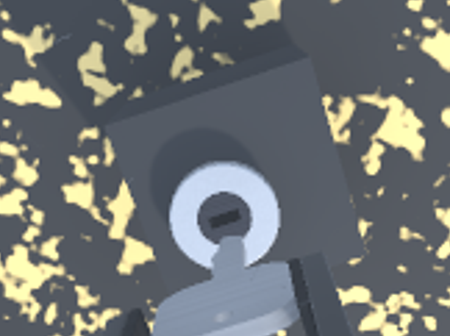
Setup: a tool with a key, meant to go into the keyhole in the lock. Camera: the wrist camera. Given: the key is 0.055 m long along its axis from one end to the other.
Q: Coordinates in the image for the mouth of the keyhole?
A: [224, 219]
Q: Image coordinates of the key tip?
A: [227, 242]
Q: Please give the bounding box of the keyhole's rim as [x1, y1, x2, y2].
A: [207, 208, 241, 229]
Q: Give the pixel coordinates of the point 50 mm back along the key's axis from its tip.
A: [226, 326]
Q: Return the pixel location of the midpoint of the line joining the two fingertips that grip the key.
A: [229, 329]
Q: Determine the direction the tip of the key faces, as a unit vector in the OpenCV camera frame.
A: [-0.02, -0.35, 0.94]
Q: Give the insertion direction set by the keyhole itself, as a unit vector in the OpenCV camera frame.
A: [-0.02, -0.35, 0.94]
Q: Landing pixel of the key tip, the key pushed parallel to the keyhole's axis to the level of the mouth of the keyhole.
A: [227, 228]
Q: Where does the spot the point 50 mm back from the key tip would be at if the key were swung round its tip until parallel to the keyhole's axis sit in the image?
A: [226, 326]
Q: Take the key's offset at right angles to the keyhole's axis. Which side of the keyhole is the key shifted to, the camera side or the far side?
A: The far side, 2.3 mm.
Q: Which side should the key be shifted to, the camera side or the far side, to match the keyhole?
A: The camera side, 2.3 mm.
